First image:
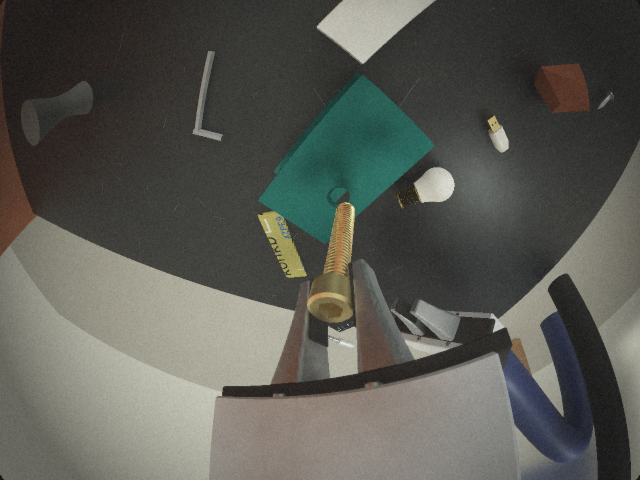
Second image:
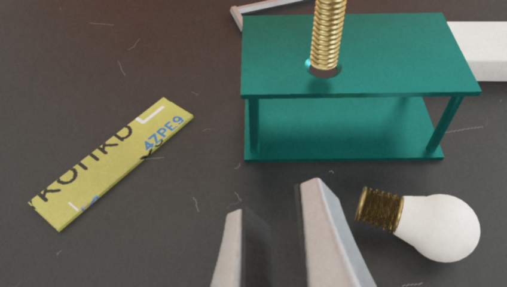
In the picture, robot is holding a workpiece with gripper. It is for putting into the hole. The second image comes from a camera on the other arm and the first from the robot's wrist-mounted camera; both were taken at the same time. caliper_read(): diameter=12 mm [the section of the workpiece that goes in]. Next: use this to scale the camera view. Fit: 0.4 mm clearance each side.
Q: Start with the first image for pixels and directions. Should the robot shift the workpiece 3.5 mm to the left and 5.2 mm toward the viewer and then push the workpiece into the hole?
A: Not yet. Tilt the workpiece's rear end 5 degrees to the right and 4 degrees away from the viewer, pivoting on its tip. Then make that move, and guide it straight in.
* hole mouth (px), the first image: (340, 197)
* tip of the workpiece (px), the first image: (345, 210)
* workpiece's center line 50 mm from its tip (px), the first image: (337, 263)
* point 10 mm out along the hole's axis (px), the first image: (340, 206)
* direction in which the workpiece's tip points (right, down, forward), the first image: [0.16, -0.59, 0.79]
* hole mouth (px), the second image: (323, 66)
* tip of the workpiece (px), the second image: (323, 63)
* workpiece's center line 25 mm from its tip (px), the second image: (329, 8)
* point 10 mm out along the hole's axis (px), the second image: (326, 48)
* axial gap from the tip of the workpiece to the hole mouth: 6.9 mm
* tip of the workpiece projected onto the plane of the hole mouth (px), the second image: (321, 75)
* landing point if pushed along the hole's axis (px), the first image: (345, 204)
